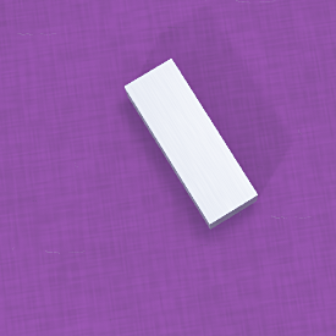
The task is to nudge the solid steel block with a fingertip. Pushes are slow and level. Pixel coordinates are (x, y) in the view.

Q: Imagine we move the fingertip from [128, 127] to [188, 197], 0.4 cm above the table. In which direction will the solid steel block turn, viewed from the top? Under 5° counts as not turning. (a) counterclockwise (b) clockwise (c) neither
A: c
